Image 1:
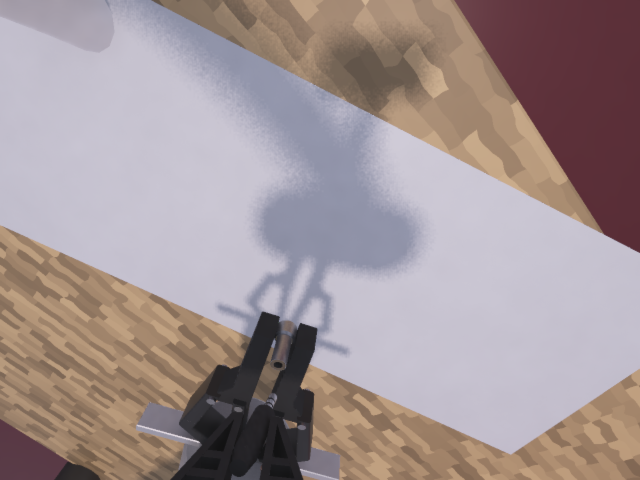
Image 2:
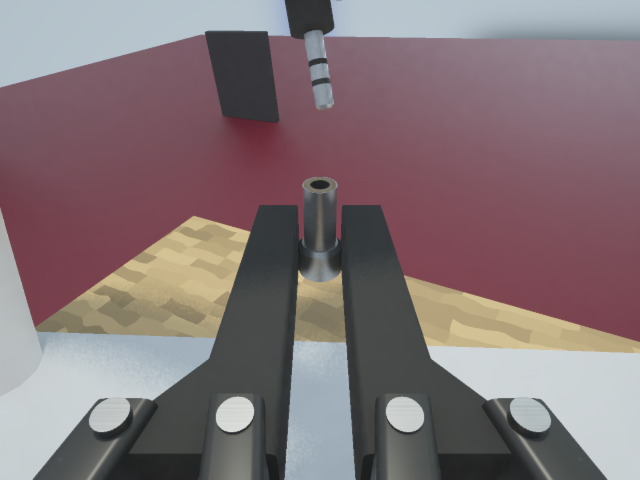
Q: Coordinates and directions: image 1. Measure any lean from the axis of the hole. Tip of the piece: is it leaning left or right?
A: Right.
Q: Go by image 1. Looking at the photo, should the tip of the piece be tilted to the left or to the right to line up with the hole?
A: To the left.
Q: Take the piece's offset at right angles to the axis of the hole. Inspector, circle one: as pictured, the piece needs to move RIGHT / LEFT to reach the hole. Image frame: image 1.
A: Left
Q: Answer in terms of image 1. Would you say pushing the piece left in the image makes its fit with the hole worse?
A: No
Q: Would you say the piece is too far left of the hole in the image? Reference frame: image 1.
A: No
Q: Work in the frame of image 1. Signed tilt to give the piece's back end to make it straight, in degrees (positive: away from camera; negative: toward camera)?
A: +27°
